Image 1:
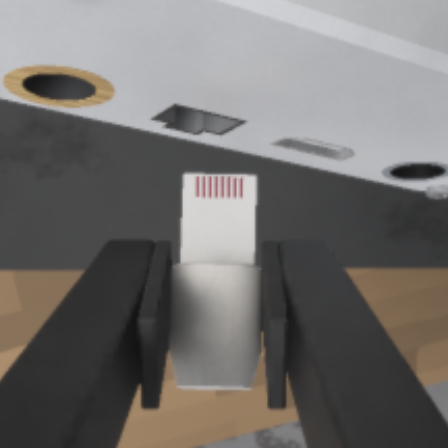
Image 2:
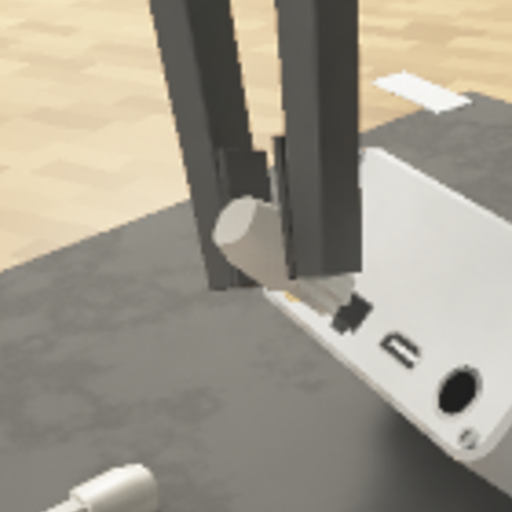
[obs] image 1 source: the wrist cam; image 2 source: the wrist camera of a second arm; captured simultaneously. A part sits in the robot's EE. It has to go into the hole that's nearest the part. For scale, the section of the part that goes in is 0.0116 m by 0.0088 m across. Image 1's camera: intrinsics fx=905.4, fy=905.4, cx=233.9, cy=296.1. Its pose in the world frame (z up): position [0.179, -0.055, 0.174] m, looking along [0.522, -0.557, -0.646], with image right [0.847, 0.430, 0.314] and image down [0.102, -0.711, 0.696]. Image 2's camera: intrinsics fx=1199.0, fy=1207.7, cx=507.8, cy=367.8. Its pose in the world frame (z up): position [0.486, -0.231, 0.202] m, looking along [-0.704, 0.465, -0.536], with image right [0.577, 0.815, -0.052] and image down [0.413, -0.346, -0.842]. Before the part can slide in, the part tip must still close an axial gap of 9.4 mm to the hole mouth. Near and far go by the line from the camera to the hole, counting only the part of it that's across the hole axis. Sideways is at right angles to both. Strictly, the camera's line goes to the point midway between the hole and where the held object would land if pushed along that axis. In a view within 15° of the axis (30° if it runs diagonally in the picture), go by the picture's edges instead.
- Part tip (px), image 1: x=220, y=179
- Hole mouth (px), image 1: x=199, y=120
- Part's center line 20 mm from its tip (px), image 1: x=216, y=300
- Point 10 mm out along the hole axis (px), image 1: x=197, y=179
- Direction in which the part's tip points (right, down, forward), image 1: [0.03, -0.99, 0.15]
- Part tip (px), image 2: x=335, y=295
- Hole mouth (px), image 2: x=351, y=309
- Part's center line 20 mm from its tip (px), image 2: x=278, y=252
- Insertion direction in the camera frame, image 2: [0.55, 0.44, 0.71]
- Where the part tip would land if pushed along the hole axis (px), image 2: x=360, y=314
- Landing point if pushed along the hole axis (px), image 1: x=221, y=124
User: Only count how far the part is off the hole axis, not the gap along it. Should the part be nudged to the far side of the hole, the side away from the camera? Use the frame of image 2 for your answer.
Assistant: Yes
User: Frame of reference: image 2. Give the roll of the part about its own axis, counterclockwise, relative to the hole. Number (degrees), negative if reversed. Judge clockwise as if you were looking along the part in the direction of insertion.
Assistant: +32
